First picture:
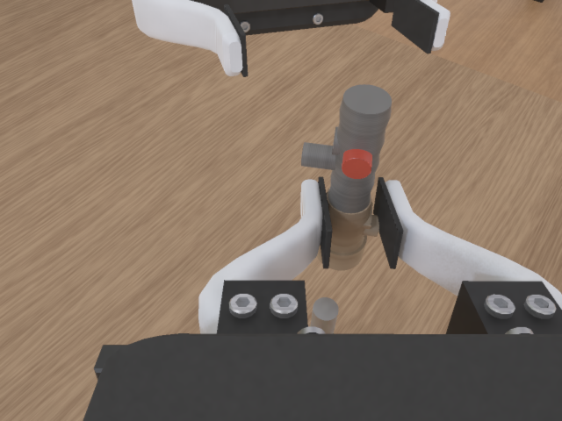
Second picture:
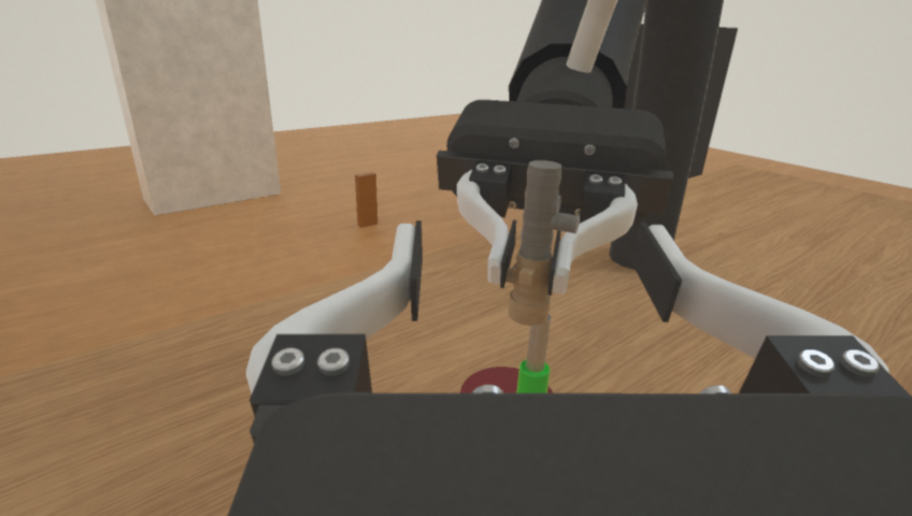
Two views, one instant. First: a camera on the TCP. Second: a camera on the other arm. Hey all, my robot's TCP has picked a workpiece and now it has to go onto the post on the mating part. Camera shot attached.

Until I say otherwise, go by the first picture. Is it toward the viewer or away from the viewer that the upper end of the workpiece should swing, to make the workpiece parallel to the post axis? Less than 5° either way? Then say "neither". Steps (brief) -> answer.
Lower end at [338, 250]
50 mm back along its center line: [360, 137]
If it were straight, that would be at [360, 137]
The difference has a component of 0.1 px away from the viewer
At about 2.62 px/mm, that's 0.1 / 2.62 = 0.0 mm
Its upper end leans asin(0.0 / 50) = 0° that way
Answer: neither
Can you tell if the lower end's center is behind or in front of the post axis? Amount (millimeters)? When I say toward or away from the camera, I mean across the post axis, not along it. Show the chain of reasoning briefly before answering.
The first picture: lower end at [338, 250], post at [325, 308]
The second picture: lower end at [528, 315], post at [541, 316]
Let g be the gap along the axis, d the offset away from the first picture's camera, and s the offset to the right in the first picture
s ≈ 0.7 mm
In the first picture it looks 19.6 mm out along the axis: 0.47 g + 0.88 d = 19.6
In the second picture it looks -0.4 mm out along the axis: 0.86 g - 0.49 d + 0.14 s = -0.4
Solving: g = 9.3 mm, d = 17.3 mm
Answer: 17.3 mm behind
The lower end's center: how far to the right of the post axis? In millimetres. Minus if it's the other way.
0.7
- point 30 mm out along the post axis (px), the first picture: [335, 257]
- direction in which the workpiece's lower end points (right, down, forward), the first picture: [-0.01, 0.64, 0.77]
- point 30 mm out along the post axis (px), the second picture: [548, 254]
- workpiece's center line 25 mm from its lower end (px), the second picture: [534, 259]
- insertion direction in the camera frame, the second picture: [-0.03, 0.90, 0.42]
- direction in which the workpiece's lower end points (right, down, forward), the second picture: [-0.04, 0.90, 0.43]
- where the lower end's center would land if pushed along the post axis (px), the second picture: [525, 334]
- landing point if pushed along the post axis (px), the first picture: [336, 265]
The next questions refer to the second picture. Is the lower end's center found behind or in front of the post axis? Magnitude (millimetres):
16.4 mm in front
